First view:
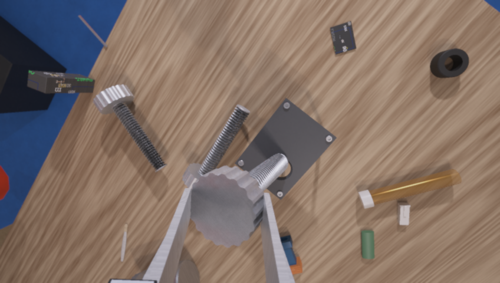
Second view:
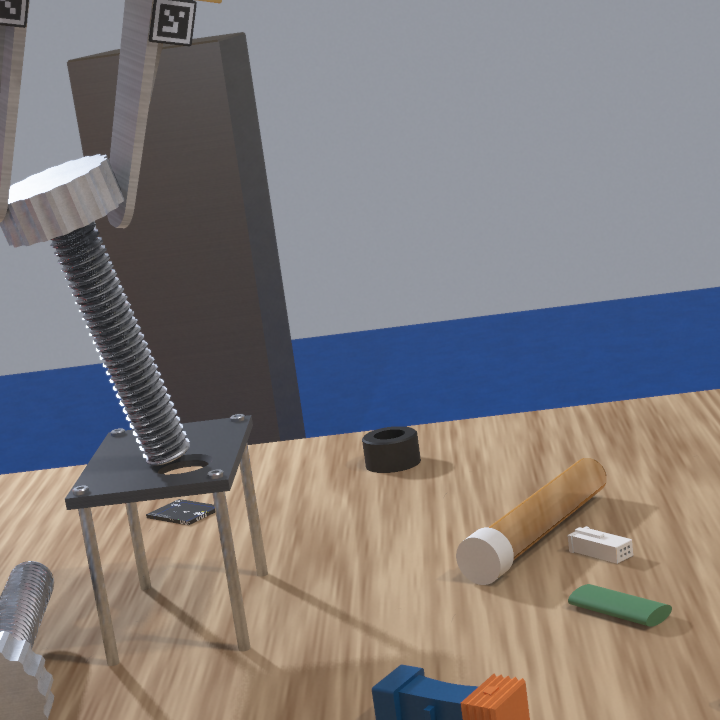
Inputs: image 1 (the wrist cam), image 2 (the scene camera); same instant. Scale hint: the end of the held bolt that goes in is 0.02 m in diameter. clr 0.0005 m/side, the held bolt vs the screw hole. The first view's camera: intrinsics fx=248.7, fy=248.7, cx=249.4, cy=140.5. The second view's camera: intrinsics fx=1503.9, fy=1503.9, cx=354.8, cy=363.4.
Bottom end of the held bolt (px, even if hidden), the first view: x=279, y=162
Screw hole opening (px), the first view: x=280, y=169
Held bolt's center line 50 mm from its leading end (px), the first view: x=262, y=176
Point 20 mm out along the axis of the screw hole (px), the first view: x=279, y=175
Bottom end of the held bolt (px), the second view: x=168, y=454
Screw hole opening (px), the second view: x=182, y=463
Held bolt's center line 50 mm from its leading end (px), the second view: x=121, y=346
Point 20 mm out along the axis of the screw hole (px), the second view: x=174, y=417
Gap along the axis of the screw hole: 3.1 mm
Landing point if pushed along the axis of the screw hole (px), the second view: x=170, y=461
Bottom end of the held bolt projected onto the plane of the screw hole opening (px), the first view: x=279, y=161

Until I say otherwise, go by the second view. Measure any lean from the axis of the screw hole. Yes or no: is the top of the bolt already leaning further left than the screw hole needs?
yes

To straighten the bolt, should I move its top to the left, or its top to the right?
Top to the right

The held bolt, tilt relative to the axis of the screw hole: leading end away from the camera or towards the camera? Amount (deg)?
Away, 5°

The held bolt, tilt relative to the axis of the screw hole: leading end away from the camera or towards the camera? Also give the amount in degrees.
Away, 5°

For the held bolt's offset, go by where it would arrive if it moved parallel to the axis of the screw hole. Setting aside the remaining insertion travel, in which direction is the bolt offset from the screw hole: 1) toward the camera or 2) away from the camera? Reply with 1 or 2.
2
